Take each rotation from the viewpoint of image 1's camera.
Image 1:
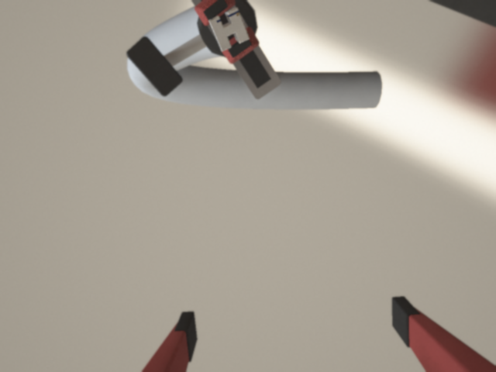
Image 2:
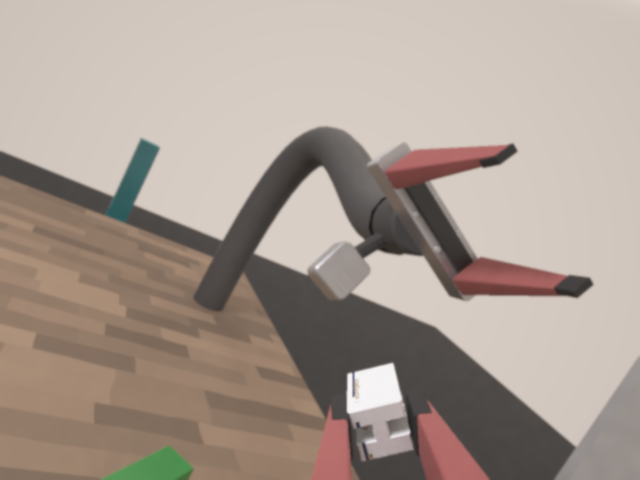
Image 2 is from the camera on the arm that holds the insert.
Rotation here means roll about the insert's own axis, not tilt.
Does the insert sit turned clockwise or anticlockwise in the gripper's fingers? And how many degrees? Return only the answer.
clockwise, 10.8°

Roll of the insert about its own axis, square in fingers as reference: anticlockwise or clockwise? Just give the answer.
clockwise
